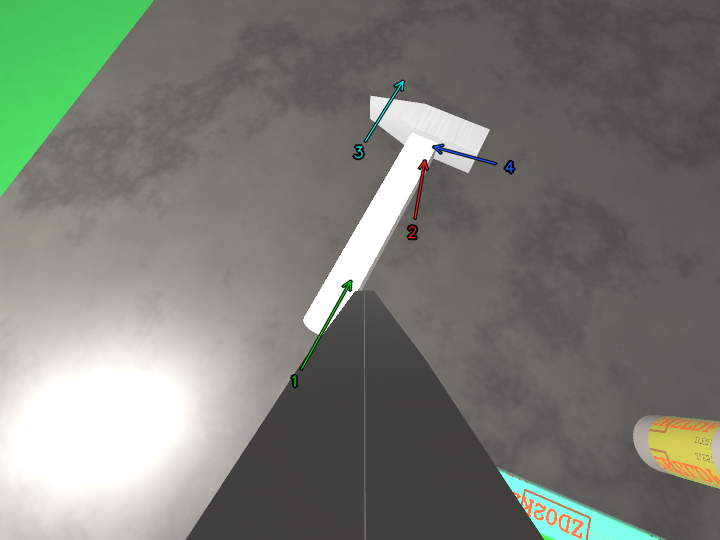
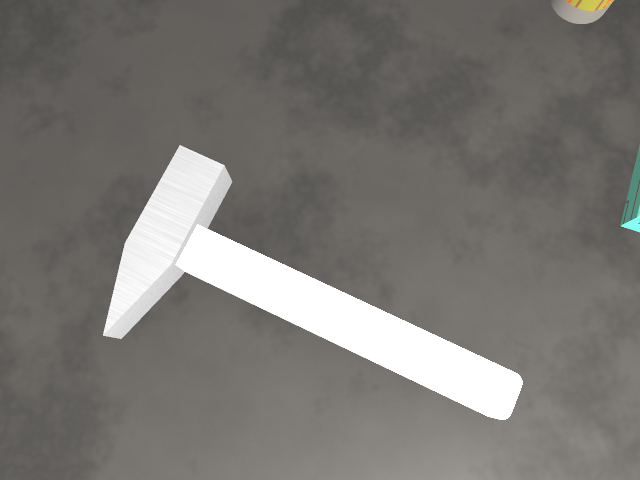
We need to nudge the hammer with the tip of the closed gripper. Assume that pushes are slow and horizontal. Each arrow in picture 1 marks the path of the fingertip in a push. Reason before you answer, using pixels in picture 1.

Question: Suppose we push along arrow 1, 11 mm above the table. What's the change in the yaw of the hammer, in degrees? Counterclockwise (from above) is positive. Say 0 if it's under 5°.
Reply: Center of mass: (428, 142)
Path: (301, 369) to (350, 281)
Looking along the push, its line passes 1 mm left of the center of mass.
That leaves almost no lever to turn it.
Answer: 0
